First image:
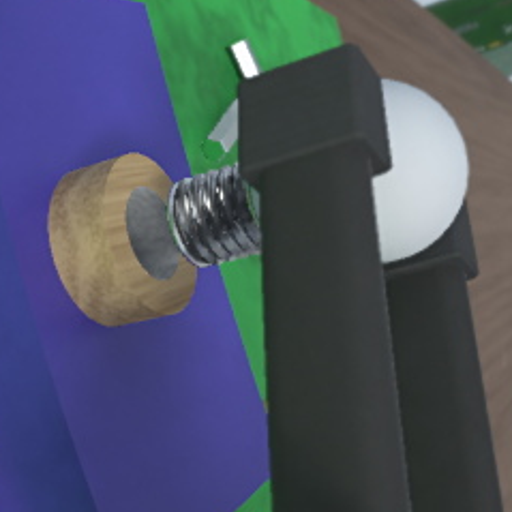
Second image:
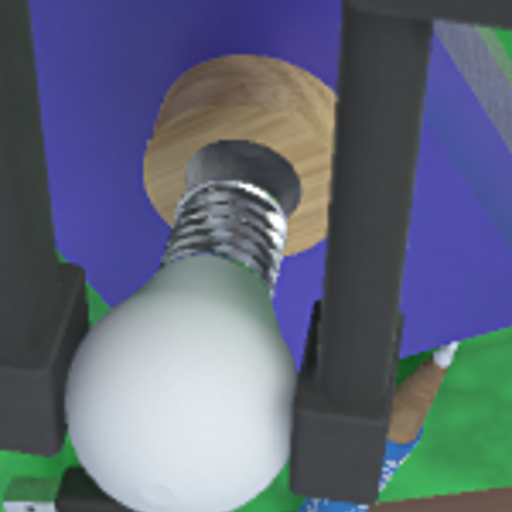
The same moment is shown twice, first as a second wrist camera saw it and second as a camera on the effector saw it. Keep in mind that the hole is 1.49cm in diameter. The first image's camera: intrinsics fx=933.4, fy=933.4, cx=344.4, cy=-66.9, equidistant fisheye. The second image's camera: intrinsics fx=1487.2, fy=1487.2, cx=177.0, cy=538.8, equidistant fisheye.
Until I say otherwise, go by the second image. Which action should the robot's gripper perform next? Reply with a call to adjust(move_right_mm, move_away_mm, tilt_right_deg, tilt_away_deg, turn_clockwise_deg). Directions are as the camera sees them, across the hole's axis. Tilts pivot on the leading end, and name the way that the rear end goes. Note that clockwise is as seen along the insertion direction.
adjust(0.0, 0.2, 0, 0, 0)
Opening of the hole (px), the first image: (153, 233)
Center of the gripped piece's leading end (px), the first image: (189, 224)
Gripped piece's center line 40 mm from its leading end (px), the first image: (443, 149)
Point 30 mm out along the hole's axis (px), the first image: (333, 182)
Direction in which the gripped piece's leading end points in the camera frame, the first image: [-0.91, 0.35, 0.22]
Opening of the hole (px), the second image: (242, 185)
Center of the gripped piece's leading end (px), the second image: (233, 218)
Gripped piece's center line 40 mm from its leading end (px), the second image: (163, 475)
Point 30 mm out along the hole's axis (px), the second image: (195, 360)
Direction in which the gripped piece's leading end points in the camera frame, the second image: [0.20, -0.80, 0.56]
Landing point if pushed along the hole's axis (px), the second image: (242, 184)
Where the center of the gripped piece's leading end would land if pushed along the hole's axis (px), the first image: (153, 234)
